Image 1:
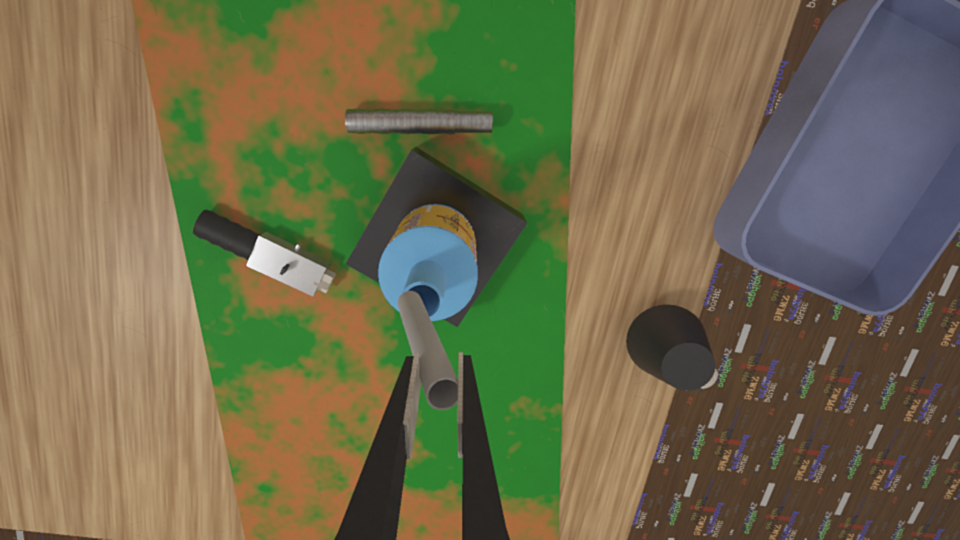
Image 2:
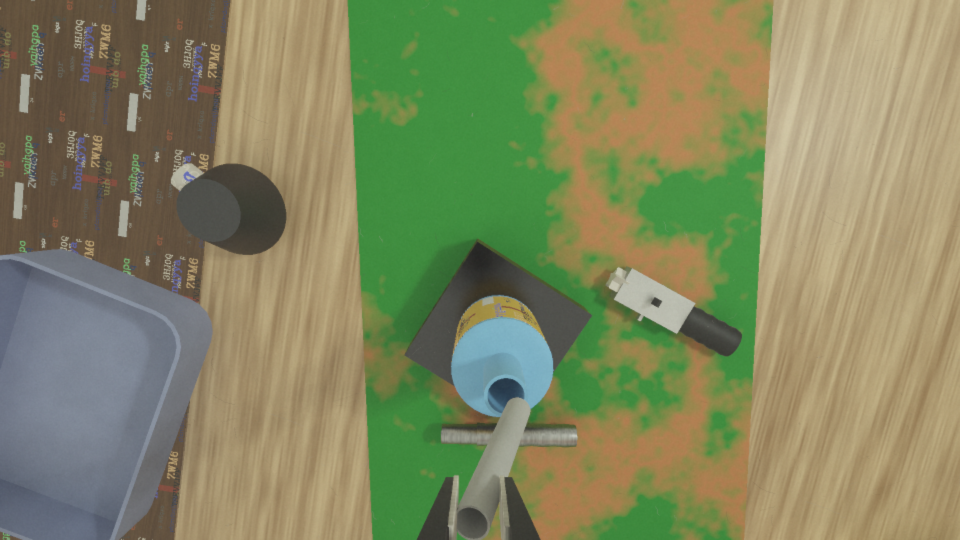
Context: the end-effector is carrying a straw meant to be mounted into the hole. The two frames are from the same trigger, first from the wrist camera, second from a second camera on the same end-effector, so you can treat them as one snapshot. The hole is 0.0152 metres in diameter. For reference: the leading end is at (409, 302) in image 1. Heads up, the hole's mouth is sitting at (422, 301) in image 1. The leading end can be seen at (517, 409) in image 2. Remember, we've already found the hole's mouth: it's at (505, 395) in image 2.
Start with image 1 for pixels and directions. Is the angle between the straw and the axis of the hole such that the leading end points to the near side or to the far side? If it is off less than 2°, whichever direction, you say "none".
far side
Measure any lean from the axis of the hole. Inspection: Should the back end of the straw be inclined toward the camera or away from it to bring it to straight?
The back end should be inclined 5° away from the camera.
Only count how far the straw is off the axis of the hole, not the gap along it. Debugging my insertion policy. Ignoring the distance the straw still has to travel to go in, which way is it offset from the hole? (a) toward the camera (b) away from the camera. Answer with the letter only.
a
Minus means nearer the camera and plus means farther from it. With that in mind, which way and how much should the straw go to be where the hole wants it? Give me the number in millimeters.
+1.3 mm
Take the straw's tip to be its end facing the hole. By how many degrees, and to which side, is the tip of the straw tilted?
13° to the left
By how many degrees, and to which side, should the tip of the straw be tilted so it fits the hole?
13° to the right
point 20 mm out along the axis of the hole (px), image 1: (417, 320)
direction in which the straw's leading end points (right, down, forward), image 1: [-0.26, -0.28, 0.92]
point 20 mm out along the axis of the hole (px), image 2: (508, 416)
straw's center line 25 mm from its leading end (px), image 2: (506, 438)
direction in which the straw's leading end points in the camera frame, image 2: [0.23, -0.14, 0.96]
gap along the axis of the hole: 7.5 mm
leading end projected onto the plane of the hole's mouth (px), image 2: (516, 402)
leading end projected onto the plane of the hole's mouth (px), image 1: (411, 295)
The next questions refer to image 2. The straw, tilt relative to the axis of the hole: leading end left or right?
right
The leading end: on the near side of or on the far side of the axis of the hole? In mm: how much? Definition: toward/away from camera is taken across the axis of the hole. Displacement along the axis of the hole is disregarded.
3.4 mm to the far side
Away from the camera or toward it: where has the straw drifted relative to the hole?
Away from it
